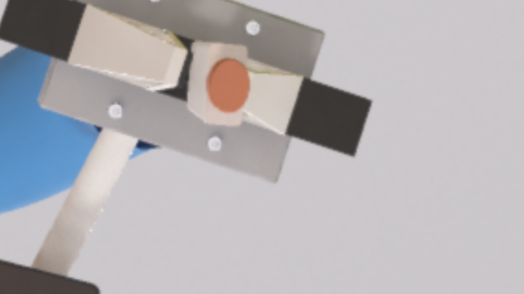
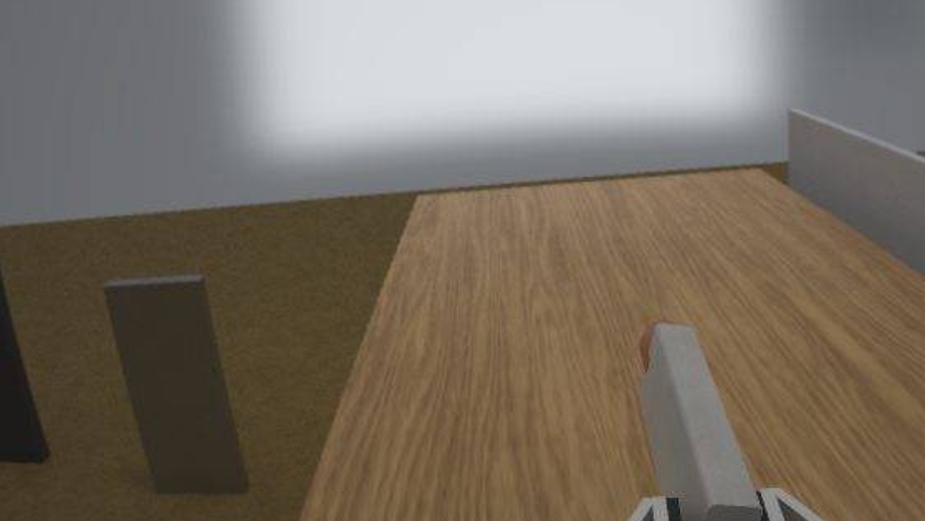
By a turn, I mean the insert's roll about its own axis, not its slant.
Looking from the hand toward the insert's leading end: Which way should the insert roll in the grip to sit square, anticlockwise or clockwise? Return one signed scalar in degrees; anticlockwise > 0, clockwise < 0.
14

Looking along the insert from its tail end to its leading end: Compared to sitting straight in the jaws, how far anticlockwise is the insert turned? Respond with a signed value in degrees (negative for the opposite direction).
-14

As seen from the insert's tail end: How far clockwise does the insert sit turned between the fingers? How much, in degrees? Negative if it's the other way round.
14

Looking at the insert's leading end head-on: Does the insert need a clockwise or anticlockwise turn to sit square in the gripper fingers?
Clockwise
